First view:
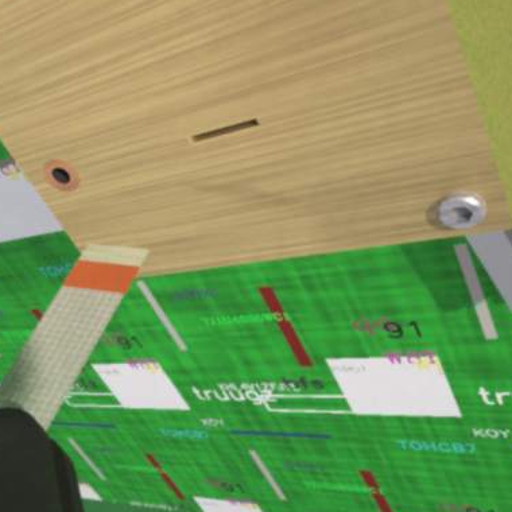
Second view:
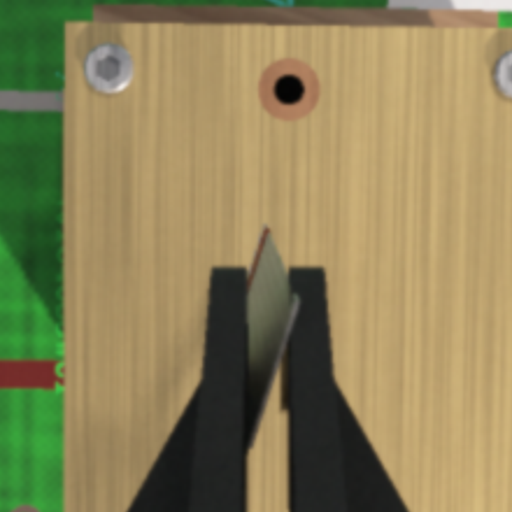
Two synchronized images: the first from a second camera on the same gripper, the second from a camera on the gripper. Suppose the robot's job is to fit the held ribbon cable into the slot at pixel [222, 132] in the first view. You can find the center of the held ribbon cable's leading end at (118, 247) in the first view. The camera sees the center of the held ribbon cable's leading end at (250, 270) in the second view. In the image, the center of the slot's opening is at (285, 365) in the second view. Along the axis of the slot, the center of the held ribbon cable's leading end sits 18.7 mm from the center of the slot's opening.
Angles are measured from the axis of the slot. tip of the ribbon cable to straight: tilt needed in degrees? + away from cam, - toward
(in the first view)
-2°

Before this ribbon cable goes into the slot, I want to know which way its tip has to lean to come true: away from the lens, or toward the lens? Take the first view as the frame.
Toward the lens

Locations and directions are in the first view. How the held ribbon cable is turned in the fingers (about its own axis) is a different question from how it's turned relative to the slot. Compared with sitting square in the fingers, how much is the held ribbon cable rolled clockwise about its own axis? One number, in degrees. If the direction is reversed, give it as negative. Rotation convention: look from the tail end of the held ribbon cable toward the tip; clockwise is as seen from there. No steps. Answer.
18

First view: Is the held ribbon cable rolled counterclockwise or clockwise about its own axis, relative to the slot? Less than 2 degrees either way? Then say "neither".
clockwise

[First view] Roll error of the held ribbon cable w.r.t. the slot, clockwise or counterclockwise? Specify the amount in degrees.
clockwise, 17 degrees

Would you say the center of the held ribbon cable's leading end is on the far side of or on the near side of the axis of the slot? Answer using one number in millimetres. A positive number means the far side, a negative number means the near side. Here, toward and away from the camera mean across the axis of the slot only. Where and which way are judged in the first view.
13

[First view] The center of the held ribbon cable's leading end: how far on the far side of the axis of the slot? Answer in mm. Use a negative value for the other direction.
13
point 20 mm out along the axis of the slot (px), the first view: (176, 219)
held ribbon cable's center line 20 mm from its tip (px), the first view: (64, 336)
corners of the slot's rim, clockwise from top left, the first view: (189, 138), (254, 120), (257, 126), (192, 143)
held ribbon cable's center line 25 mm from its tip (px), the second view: (258, 306)
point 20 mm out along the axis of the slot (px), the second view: (288, 399)
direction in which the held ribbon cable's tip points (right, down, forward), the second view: [-0.05, -0.08, 1.00]
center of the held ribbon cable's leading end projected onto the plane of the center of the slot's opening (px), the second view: (252, 252)
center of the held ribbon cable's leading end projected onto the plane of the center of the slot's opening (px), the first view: (160, 171)
